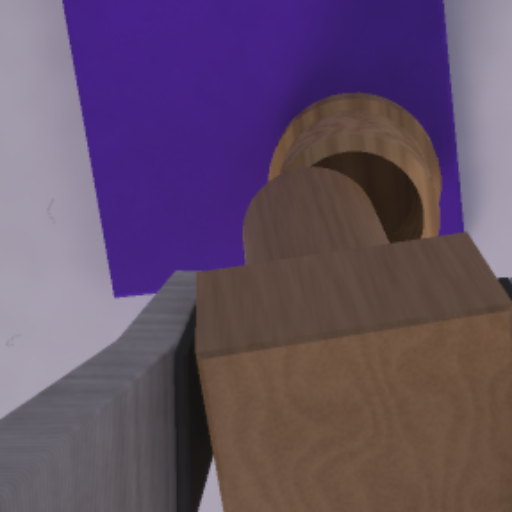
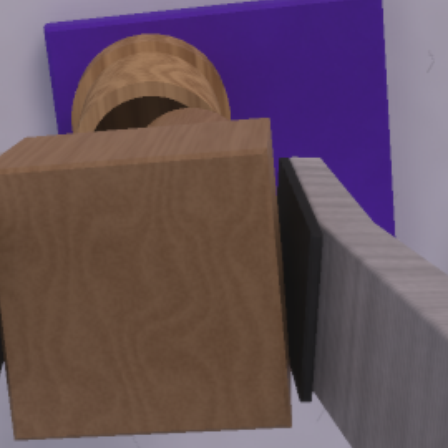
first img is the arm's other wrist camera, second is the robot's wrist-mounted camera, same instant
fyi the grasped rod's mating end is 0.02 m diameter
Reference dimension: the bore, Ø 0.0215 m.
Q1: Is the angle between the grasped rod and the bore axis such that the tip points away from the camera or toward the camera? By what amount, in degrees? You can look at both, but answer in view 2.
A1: away, 6°
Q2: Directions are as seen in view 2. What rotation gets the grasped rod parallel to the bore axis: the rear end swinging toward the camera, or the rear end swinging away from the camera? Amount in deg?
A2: away, 6°
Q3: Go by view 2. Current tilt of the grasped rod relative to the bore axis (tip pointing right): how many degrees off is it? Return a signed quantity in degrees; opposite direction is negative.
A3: 7
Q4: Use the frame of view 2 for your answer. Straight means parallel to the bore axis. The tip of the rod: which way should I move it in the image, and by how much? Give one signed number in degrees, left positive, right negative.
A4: 7°
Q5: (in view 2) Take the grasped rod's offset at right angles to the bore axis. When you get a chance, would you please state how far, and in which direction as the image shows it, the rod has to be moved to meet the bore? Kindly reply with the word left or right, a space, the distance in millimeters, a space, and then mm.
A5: left 7 mm
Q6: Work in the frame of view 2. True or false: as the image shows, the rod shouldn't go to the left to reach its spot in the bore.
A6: False
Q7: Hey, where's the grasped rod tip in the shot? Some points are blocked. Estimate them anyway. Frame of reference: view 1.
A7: x=310, y=231
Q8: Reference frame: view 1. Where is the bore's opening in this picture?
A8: x=354, y=219
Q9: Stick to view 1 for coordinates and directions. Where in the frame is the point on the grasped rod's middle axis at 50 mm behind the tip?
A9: x=355, y=398
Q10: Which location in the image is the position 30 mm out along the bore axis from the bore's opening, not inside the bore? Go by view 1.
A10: x=354, y=278
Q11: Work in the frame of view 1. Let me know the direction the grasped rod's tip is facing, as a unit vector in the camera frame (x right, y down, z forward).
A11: [-0.17, -0.34, 0.93]
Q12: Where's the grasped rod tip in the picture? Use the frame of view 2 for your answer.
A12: x=192, y=168
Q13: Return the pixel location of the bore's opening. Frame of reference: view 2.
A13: x=151, y=157
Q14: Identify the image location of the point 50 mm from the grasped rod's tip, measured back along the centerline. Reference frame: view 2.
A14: x=152, y=261
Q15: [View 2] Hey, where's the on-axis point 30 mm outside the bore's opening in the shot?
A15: x=152, y=222
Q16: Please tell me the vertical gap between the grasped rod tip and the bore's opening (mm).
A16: 6 mm
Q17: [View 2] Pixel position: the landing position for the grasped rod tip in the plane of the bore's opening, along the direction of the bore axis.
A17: x=190, y=157
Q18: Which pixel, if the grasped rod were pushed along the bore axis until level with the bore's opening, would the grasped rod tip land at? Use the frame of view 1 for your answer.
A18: x=312, y=220
